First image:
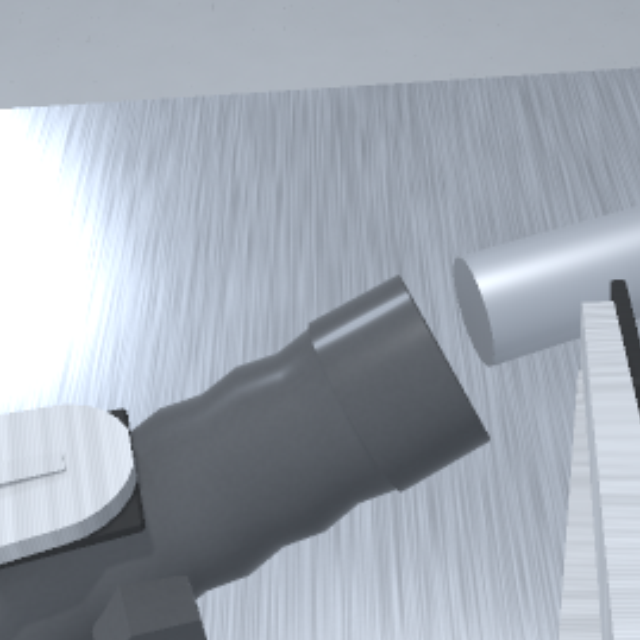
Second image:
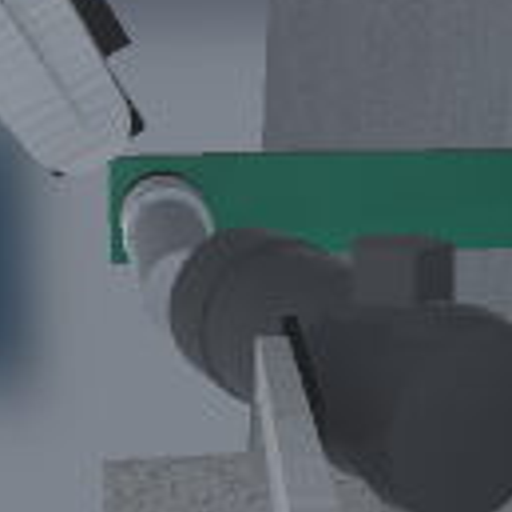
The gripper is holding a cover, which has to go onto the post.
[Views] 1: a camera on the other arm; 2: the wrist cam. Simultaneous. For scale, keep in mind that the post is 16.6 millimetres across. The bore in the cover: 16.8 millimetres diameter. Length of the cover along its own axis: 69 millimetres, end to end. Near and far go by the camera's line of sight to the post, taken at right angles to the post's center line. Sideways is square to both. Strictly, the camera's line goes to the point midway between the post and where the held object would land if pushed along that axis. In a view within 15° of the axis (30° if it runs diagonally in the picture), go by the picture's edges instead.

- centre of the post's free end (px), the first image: (473, 311)
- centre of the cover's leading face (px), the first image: (445, 356)
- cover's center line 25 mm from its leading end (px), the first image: (293, 441)
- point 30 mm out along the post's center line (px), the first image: (263, 375)
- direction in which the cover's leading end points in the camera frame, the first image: [0.86, -0.48, 0.16]
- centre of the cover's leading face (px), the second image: (242, 304)
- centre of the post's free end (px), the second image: (187, 294)
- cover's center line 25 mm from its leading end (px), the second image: (307, 338)
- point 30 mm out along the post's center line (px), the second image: (205, 349)
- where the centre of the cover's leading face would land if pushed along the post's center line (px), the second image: (239, 297)
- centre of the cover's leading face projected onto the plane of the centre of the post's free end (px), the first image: (471, 348)

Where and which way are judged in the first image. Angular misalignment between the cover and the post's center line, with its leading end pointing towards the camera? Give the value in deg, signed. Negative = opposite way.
10

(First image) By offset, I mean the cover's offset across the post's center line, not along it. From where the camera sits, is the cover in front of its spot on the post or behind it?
behind

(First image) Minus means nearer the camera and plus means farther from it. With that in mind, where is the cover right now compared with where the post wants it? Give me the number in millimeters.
+8.1 mm

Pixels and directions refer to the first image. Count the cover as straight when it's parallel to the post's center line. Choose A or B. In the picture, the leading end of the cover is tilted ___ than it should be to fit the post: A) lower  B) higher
B
